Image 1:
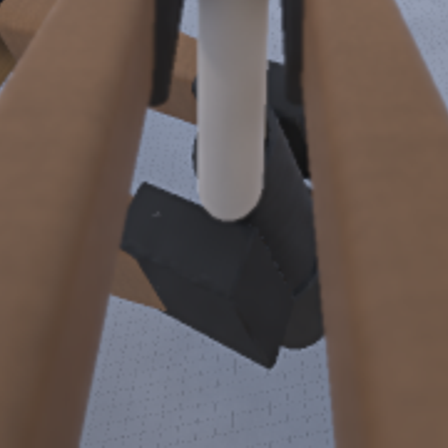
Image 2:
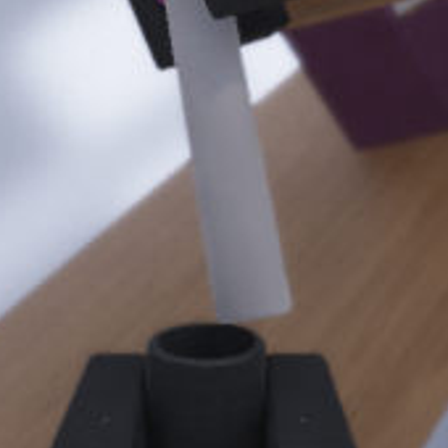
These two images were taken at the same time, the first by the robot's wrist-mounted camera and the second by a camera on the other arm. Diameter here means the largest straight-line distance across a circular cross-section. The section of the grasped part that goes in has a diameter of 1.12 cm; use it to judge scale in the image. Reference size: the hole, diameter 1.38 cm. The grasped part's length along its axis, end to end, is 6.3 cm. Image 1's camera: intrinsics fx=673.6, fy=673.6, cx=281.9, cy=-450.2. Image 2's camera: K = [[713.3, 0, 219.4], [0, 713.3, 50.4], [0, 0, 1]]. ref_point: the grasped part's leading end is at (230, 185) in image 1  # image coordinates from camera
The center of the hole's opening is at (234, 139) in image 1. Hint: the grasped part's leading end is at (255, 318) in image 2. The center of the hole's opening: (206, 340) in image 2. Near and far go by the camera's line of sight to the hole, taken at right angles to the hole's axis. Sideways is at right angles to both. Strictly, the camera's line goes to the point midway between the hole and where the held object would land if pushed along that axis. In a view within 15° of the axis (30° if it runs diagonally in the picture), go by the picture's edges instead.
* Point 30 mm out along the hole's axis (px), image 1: (178, 22)
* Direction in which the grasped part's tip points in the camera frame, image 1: [-0.03, 0.97, 0.26]
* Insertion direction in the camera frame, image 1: [0.30, 0.91, 0.27]
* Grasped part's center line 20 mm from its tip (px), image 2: (231, 182)
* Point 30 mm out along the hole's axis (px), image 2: (206, 126)
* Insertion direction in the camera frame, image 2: [0.00, 1.00, -0.05]
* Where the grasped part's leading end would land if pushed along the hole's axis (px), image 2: (255, 330)
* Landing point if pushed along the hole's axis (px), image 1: (233, 191)
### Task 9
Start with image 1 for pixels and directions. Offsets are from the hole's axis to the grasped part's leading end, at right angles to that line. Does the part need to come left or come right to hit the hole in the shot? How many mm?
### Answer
Right, 3.8 mm
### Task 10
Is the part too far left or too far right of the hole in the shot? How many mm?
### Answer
Left, 3.8 mm
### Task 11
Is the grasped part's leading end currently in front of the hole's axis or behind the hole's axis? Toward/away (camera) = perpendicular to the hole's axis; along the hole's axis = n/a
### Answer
In front
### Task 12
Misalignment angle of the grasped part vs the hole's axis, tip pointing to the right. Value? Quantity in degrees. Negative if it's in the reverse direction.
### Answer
-17.4
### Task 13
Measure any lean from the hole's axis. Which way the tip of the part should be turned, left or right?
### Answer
It should be turned to the right.
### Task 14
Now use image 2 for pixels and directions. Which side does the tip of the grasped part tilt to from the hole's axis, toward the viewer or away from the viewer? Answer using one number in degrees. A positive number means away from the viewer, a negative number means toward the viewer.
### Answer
-16.6
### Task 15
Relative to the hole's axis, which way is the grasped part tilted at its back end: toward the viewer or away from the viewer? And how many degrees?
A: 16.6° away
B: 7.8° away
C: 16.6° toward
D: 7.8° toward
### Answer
A
